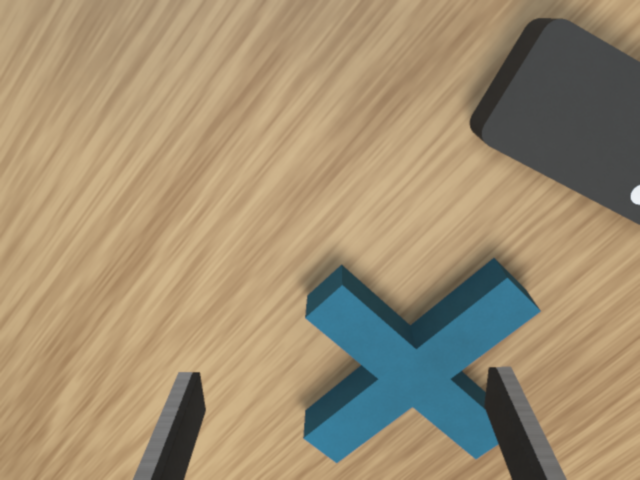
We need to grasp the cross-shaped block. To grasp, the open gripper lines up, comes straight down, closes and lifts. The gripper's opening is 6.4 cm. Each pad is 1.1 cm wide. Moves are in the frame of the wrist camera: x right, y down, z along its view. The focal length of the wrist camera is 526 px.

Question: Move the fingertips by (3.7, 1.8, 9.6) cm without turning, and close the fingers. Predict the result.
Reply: It's held firmly, and lifts cleanly.

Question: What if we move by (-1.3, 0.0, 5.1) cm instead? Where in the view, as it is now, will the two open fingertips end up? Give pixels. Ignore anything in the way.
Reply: (197, 345) and (394, 342)

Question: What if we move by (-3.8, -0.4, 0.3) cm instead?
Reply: (44, 370) and (317, 366)

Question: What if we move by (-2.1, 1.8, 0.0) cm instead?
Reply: (111, 470) and (391, 467)

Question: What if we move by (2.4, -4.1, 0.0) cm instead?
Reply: (309, 210) and (593, 202)
